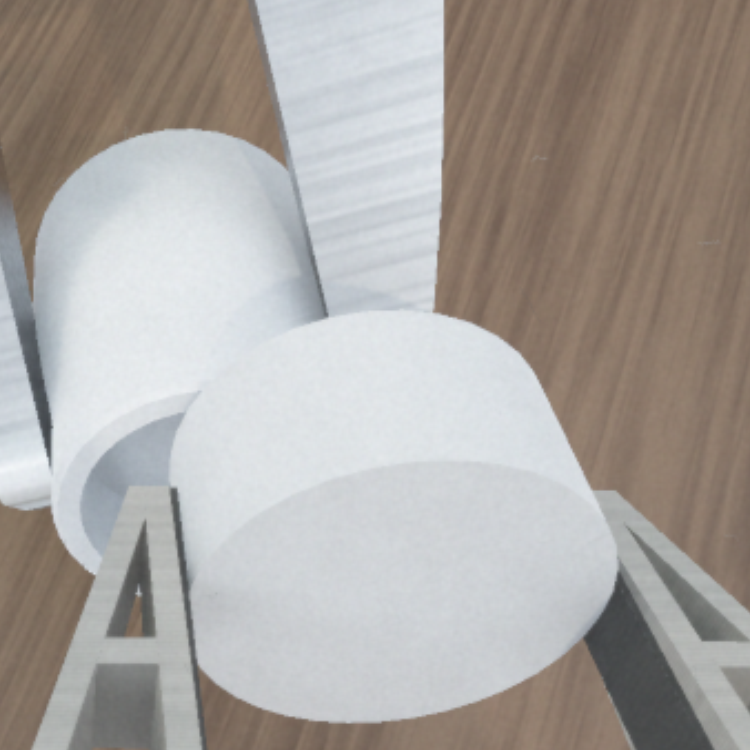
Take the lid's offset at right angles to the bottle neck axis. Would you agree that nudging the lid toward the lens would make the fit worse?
Yes
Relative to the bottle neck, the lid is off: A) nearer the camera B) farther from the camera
A
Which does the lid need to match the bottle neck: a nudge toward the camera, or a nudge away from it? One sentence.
It needs a nudge away from the camera.
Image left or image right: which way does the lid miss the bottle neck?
Image right
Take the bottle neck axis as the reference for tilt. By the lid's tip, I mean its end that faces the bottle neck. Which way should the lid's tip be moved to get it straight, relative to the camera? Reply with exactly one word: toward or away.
away
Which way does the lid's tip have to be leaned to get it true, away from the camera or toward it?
Away
